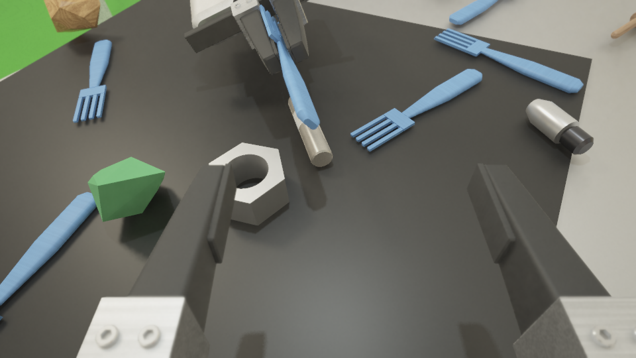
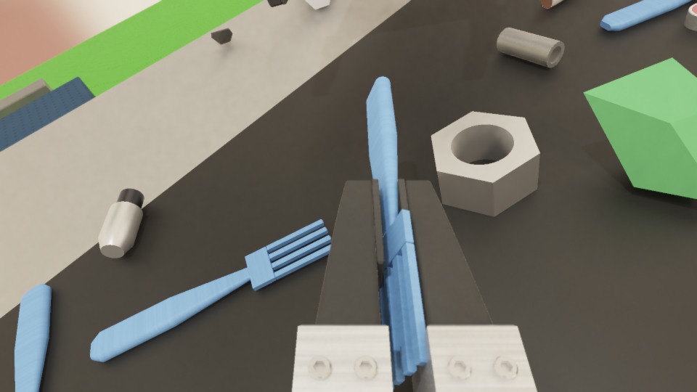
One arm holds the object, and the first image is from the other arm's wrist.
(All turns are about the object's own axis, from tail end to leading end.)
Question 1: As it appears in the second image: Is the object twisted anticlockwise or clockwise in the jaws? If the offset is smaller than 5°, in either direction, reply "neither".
clockwise
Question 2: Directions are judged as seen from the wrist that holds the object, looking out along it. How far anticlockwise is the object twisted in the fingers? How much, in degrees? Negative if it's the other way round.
-20
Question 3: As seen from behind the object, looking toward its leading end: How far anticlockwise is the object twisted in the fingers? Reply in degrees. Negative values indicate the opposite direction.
-20
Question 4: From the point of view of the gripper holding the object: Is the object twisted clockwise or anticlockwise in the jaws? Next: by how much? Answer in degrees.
clockwise, 20°
